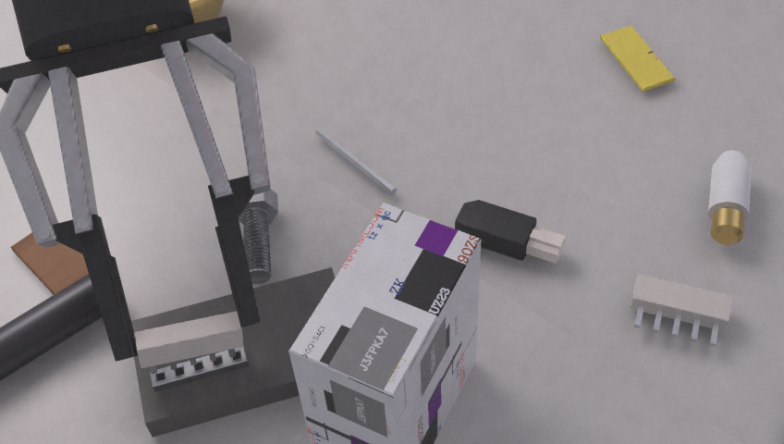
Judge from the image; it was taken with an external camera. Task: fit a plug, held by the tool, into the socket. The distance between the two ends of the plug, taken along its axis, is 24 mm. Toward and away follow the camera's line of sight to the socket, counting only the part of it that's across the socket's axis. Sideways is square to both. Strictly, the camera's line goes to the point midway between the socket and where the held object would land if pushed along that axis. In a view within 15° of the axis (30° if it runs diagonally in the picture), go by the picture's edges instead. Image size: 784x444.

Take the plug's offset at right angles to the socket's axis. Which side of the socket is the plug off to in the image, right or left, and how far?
Left, 1 mm
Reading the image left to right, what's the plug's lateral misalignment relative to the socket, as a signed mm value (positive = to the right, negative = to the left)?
-1 mm
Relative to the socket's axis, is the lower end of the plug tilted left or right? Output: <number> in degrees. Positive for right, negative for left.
-6
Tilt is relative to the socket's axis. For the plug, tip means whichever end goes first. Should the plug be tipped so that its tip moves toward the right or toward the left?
Its tip should move toward the right.
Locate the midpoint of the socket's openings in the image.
(198, 365)
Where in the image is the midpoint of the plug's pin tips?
(193, 362)
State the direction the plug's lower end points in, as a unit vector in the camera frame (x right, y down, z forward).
[-0.06, 0.63, 0.77]
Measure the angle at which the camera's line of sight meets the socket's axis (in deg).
32
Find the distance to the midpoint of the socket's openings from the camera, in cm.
44.1 cm
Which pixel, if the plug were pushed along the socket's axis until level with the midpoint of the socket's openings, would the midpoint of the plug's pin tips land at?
(194, 366)
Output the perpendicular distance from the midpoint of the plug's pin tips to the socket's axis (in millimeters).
1
